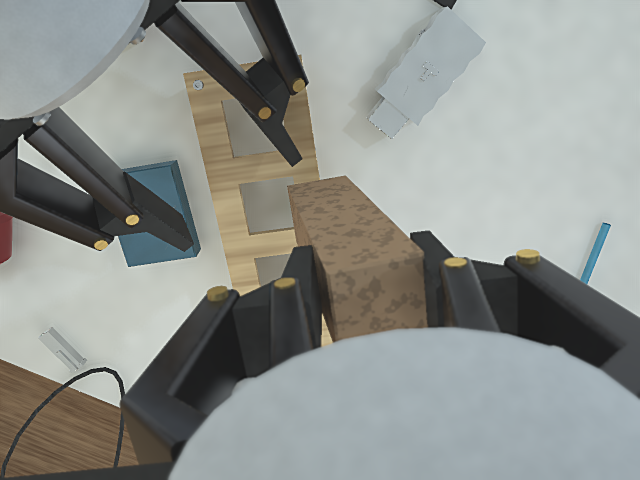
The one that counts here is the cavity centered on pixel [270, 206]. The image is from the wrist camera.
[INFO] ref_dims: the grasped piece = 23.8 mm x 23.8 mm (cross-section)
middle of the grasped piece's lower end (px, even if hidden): [320, 208]
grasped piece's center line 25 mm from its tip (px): [331, 227]
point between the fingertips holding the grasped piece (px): [364, 271]
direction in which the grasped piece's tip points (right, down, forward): [-0.15, -0.33, 0.93]
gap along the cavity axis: 25 mm
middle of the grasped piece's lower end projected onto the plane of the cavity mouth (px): [320, 191]
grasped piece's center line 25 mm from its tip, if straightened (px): [319, 229]

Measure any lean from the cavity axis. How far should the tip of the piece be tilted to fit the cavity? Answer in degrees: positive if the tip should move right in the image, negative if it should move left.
+9°

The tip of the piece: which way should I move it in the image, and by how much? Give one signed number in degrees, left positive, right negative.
-9°

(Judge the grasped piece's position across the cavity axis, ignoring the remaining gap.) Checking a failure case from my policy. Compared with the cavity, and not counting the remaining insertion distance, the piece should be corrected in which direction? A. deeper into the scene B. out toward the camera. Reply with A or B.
A

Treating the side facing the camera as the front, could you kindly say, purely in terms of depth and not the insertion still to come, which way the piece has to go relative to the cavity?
Toward the back

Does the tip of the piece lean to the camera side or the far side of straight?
It leans to the far side, by 4°.

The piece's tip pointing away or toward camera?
away
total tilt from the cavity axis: 10°
